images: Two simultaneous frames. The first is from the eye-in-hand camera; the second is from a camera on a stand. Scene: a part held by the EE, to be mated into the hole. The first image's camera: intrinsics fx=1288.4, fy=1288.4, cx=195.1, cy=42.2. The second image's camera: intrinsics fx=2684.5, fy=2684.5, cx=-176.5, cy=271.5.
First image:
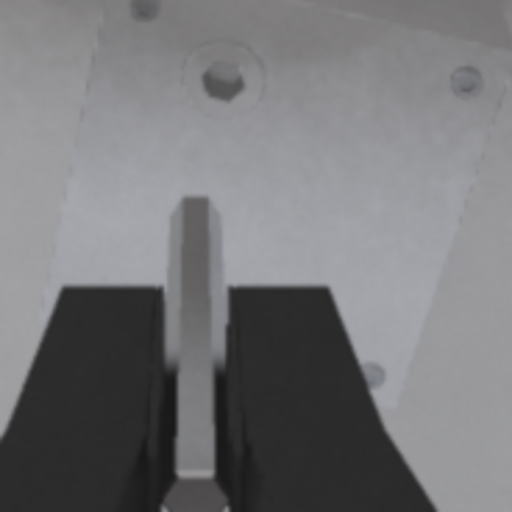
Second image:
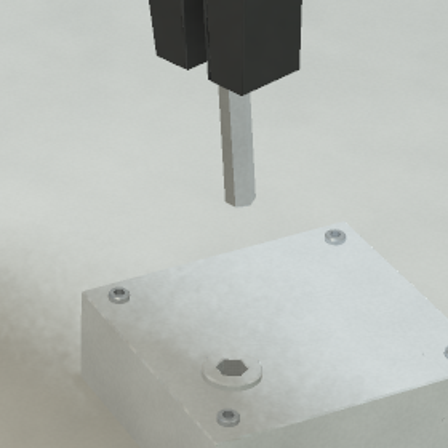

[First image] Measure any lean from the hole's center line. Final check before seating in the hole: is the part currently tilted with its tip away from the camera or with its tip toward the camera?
It is tilted with its tip 3° away from the camera.
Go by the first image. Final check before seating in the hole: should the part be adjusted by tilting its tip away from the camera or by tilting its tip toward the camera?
It should be adjusted by tilting its tip 3° toward the camera.
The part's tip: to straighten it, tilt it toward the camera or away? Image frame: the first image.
Toward, by 3°.
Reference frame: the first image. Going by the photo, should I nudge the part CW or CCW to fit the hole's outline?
Nudge it 12° CW.
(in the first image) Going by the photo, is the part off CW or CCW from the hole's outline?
It's off 12° CCW.
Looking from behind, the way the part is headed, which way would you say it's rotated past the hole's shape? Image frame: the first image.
Counterclockwise.
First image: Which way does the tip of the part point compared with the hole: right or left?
Left
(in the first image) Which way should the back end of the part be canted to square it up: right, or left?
It should be canted left.
